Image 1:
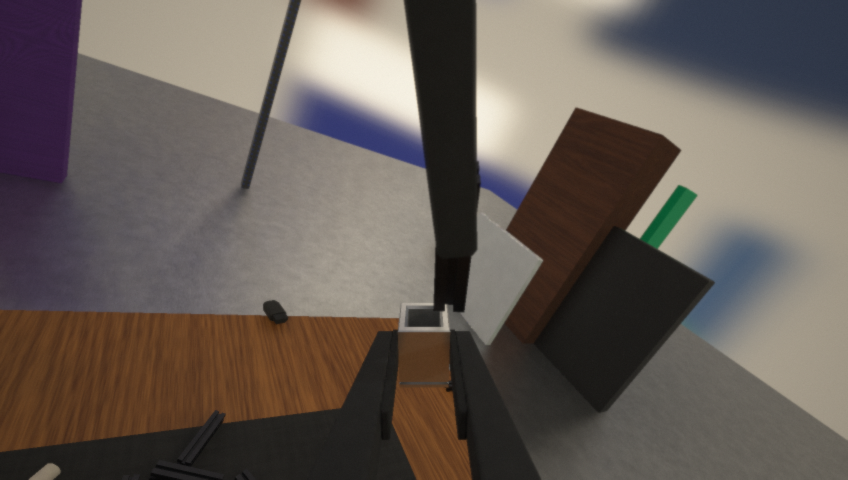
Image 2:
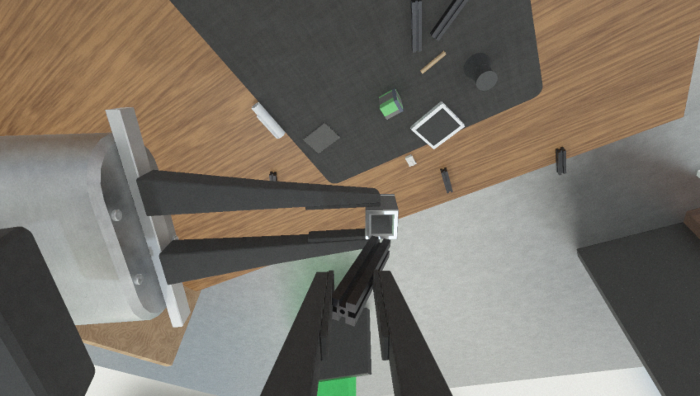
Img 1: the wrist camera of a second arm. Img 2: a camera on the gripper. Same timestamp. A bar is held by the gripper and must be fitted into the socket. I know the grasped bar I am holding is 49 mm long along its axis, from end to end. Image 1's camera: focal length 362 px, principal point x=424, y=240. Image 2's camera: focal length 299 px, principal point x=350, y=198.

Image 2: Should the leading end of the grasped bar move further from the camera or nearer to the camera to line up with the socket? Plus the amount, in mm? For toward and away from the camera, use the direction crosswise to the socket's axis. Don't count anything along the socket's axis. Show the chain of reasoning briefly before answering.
Image 2: tip at x=380, y=246, socket at x=381, y=225
Image 1: tip at x=448, y=299, socket at x=423, y=315
Let g be the gap along the axis, d the offset away from image 2's camera, and s the offset to the right in image 2
s ≈ -1.8 mm
In image 2 it looks 10.4 mm out along the axis: 0.46 g + 0.89 d + 0.01 s = 10.4
In image 1 it looks 5.3 mm out along the axis: 0.82 g + 0.06 d + 0.56 s = 5.3
Solving: g = 7.1 mm, d = 8.0 mm
Final answer: Nearer, 8.0 mm
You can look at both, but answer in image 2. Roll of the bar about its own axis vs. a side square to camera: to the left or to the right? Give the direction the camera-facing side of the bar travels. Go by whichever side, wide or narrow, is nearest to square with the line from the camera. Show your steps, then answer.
Across its tip, its midline runs from x=371, y=243 to x=390, y=248
Square to the camera, that would run from x=371, y=241 to x=389, y=251
So it's rolled about 21° to the left
Final answer: Left
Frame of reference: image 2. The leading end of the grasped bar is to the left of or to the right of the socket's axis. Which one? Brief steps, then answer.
Tip at x=380, y=246, socket at x=381, y=225
Gap along the axis ≈ 7.0 mm
Pushed straight in, it lands at x=379, y=239
Its miss has a component of 3.4 px to the left
Scale that way ≈ 1.92 px/mm
Offset = 3.4 / 1.92 = 1.8 mm
Final answer: Left
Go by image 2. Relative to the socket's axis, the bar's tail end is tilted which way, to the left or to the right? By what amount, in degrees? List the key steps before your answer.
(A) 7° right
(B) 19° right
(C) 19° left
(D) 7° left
Tip at x=380, y=246
30 mm back along its center line: x=360, y=281
If it were straight, that would be at x=384, y=283
The difference has a component of 23.8 px to the left
At about 2.4 px/mm, that's 23.8 / 2.4 = 9.9 mm
Its tail end leans asin(9.9 / 30) = 19° that way, so its tip points to the right
Final answer: C
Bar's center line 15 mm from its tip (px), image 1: x=451, y=268
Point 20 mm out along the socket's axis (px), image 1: x=423, y=263
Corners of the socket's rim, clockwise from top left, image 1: x=408, y=306, x=439, y=306, x=440, y=325, x=407, y=325
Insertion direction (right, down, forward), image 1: [0.00, 0.92, 0.38]
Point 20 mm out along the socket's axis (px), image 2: x=384, y=245
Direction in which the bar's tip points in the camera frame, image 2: [0.37, -0.35, 0.86]
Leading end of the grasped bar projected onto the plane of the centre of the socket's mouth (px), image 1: x=448, y=317
